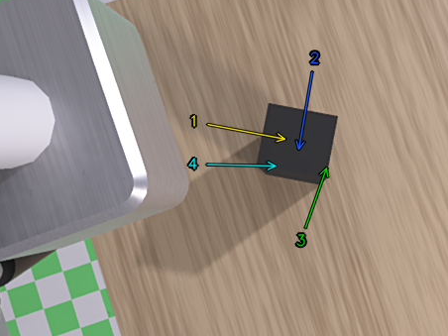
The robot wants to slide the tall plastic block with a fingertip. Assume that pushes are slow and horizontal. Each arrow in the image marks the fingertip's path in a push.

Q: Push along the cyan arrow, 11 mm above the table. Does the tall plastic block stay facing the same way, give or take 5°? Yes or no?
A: No
